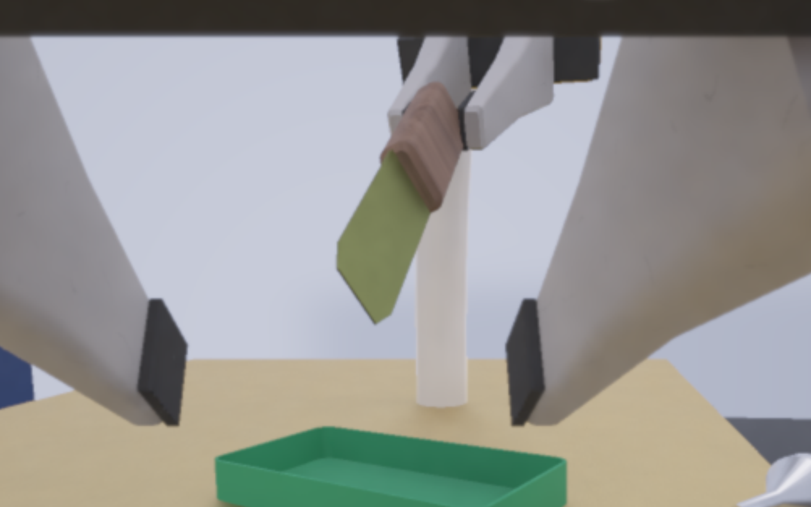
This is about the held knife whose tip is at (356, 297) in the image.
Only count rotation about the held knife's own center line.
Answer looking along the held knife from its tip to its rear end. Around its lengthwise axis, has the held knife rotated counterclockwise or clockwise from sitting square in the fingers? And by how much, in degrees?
22.6 degrees counterclockwise
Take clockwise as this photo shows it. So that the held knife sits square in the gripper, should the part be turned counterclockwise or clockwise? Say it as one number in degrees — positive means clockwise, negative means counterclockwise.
+22.6
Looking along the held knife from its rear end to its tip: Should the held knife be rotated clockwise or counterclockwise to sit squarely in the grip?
Counterclockwise
